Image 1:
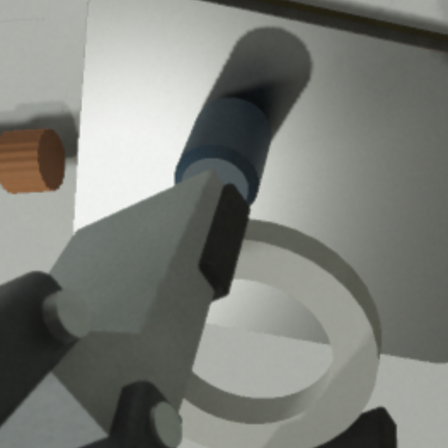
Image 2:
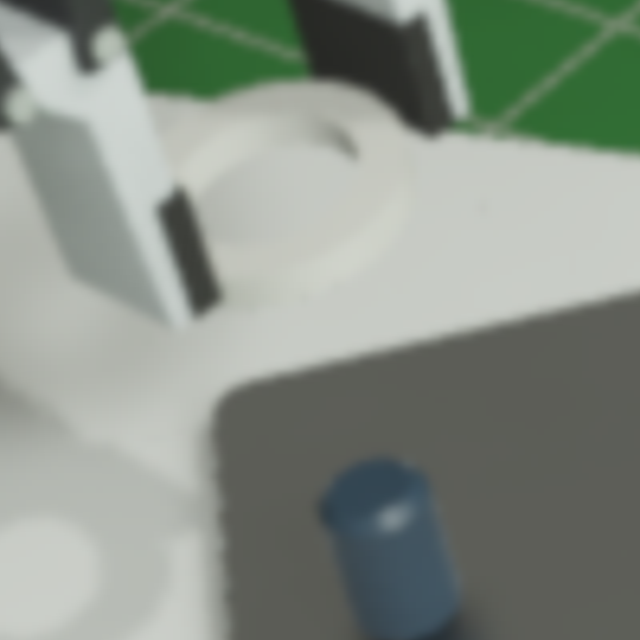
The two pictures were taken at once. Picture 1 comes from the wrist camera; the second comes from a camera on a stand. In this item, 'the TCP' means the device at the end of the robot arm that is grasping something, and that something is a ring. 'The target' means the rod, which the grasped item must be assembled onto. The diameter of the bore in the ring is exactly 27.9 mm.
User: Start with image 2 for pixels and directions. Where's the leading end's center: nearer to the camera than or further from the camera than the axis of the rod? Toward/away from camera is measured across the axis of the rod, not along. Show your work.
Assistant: Image 2: leading end at (277, 210), rod at (370, 487)
Image 1: leading end at (252, 330), rod at (214, 187)
Let g be the gap along the axis, d the offset away from image 2's camera, and s the offset to the right in image 2
s ≈ -0.7 mm
In image 2 it looks 42.5 mm out along the axis: 0.78 g + 0.63 d = 42.5
In image 1 it looks 12.8 mm across the axis (right is positive): 0.97 d + 0.26 s = 12.8
Solving: g = 43.7 mm, d = 13.4 mm
So: Further
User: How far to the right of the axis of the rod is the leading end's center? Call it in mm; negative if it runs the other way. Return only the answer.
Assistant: -0.7
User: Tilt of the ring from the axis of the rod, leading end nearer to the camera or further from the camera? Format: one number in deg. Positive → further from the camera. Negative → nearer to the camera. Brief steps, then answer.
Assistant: Leading end at (277, 210)
10 mm back along its center line: (258, 159)
If it were straight, that would be at (260, 155)
The difference has a component of 3.2 px nearer to the camera
At about 3.93 px/mm, that's 3.2 / 3.93 = 0.8 mm
Its rear end leans asin(0.8 / 10) = 5° that way, so its leading end points further from the camera
So: +5
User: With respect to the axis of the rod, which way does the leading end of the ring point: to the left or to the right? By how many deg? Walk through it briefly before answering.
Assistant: Leading end at (277, 210)
10 mm back along its center line: (258, 159)
If it were straight, that would be at (260, 155)
The difference has a component of 2.7 px to the left
At about 6.98 px/mm, that's 2.7 / 6.98 = 0.4 mm
Its rear end leans asin(0.4 / 10) = 2° that way, so its leading end points to the right
So: 2 deg right
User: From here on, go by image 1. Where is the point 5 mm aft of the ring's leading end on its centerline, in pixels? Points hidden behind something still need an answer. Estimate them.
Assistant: (245, 349)
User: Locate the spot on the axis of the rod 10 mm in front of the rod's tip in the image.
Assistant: (205, 213)
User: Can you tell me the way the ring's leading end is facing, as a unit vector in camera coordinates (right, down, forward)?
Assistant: [0.08, -0.46, 0.88]
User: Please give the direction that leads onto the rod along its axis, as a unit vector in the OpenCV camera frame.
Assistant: [0.00, -0.50, 0.86]
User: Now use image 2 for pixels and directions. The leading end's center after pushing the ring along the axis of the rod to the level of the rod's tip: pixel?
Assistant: (349, 436)
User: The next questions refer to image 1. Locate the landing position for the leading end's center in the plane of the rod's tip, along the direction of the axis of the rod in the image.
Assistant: (281, 190)
